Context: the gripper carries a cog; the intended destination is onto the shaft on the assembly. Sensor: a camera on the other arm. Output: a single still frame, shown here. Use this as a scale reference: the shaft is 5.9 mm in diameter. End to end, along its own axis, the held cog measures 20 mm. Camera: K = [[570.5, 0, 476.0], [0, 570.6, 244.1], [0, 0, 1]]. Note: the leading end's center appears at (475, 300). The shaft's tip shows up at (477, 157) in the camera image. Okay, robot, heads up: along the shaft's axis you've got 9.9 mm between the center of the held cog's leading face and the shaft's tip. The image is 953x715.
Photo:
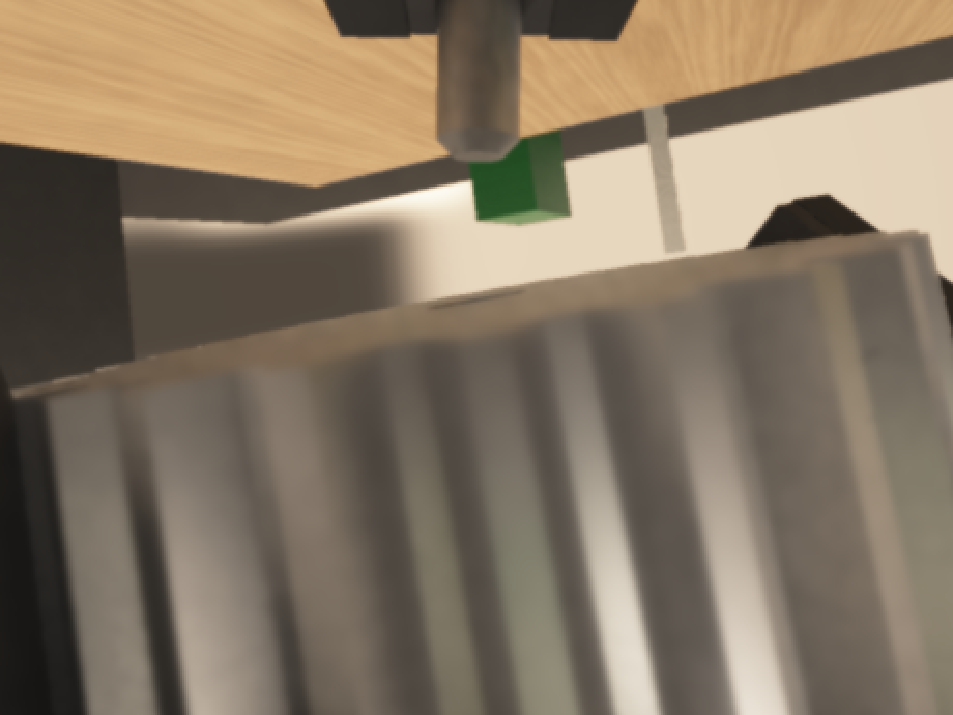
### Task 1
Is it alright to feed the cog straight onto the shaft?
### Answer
No. Tilt the cog's tail end 11 degrees to the left, pivoting on its leading end. Then guide it straight on.
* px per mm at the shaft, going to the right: 14.4
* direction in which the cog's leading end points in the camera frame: [-0.18, -0.98, 0.06]
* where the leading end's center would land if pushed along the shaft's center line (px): (476, 157)
